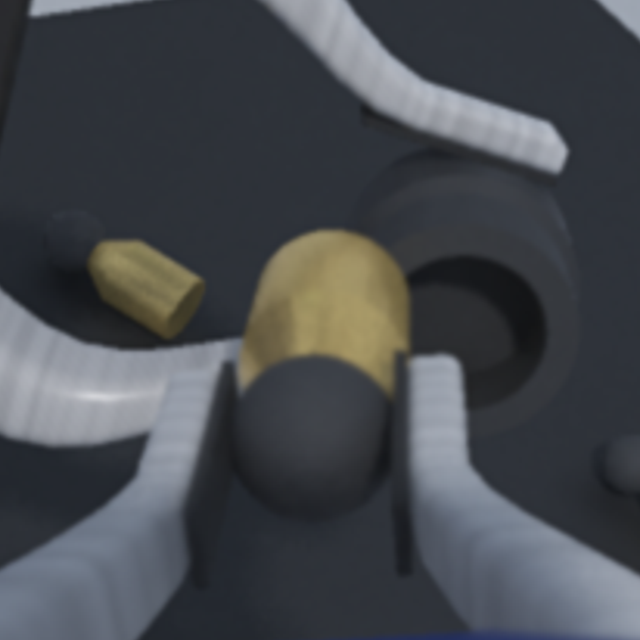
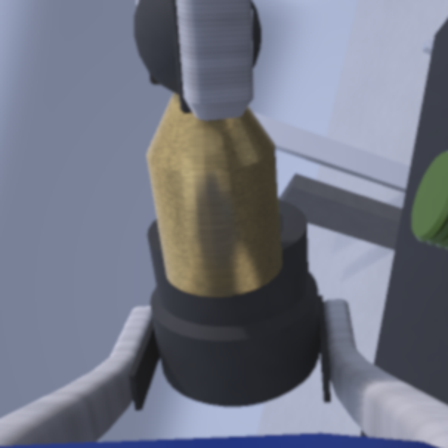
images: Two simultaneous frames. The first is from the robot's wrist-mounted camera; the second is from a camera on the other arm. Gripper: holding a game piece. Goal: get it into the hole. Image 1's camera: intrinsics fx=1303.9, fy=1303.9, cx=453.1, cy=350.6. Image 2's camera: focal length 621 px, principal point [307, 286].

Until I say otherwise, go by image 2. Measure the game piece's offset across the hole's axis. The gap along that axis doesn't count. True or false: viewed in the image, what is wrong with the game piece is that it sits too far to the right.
False

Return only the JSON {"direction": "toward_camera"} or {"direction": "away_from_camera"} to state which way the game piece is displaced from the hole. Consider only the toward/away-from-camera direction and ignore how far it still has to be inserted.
{"direction": "toward_camera"}
